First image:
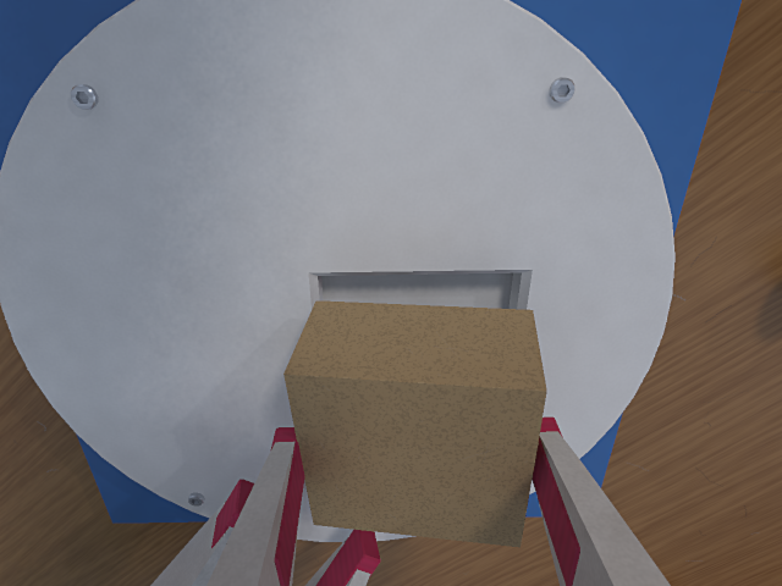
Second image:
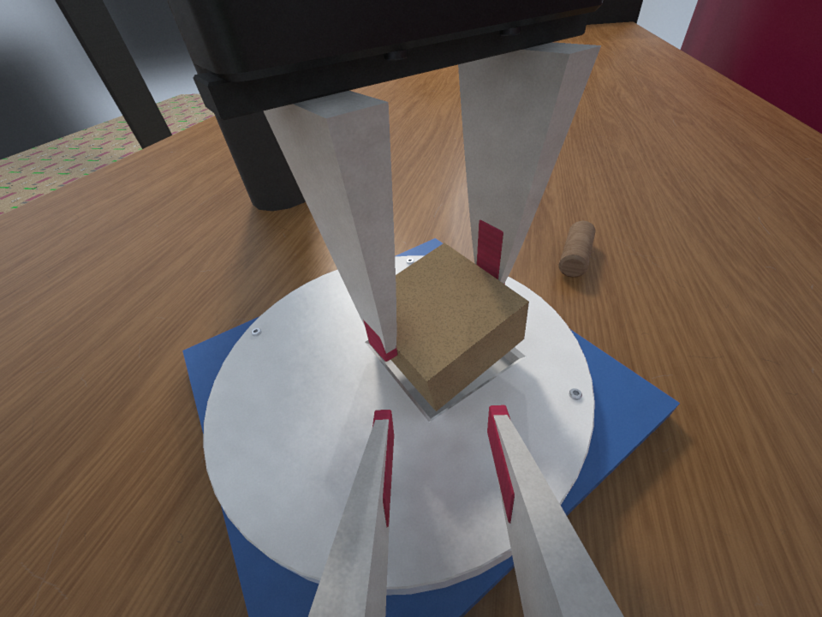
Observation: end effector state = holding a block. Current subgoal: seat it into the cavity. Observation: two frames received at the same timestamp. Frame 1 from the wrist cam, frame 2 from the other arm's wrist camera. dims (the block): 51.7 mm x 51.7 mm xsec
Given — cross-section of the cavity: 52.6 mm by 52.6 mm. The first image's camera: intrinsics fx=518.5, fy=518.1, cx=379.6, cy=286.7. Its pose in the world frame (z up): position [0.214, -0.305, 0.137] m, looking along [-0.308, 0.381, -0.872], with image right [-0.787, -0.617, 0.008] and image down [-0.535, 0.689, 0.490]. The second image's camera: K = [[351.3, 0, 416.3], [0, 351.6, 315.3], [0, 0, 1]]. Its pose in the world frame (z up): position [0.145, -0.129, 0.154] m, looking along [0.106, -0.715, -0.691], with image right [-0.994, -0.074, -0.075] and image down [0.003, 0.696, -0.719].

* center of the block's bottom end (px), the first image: [421, 385]
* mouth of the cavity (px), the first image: [417, 361]
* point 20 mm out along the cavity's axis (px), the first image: [423, 411]
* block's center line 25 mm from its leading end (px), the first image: [413, 462]
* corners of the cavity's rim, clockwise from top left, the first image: [316, 279], [523, 276], [502, 429], [329, 431]
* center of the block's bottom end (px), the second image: [443, 337]
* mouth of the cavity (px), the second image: [442, 348]
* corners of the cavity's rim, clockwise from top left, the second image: [369, 342], [450, 299], [520, 356], [430, 416]
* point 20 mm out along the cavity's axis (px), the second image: [440, 320]
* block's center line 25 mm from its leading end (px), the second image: [437, 304]
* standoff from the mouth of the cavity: 9 mm
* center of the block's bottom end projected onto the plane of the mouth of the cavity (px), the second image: [444, 350]
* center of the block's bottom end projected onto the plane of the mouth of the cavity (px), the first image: [419, 364]
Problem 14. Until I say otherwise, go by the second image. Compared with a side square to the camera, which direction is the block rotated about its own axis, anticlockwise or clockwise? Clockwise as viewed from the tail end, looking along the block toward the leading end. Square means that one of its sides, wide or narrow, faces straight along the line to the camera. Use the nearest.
anticlockwise
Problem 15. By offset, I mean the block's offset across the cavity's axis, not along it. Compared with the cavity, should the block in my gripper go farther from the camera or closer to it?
It should go farther from the camera.
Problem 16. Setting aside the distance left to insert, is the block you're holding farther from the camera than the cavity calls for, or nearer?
Nearer
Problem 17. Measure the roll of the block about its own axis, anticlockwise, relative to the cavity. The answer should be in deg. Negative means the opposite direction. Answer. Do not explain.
1.9
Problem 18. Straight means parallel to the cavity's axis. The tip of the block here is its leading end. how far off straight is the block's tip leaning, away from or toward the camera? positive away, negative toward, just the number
+8.1°
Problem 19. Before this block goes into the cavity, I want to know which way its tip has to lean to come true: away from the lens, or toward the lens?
Toward the lens
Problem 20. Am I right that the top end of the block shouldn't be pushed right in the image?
No
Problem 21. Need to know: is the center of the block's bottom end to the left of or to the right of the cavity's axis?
right
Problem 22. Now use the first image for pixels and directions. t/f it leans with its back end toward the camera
false
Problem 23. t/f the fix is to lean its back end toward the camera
true
